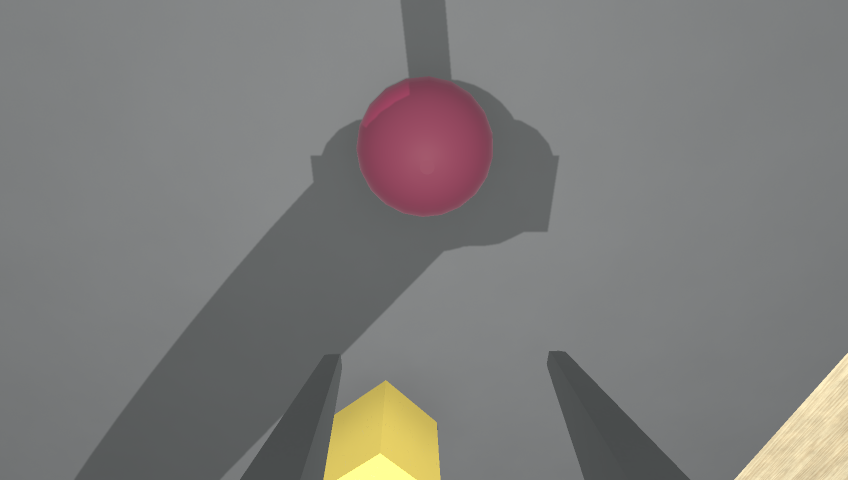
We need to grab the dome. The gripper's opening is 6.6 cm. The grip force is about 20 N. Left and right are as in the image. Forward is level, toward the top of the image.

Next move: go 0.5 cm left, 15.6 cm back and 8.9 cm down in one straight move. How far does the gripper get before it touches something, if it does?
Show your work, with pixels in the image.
Path of the gripper's tip: (445, 358) to (422, 443)
Height above the table: 11.6 cm to 2.7 cm
After 14.4 cm, a finger hits the cube at (369, 460).
Answer: About 14.4 cm
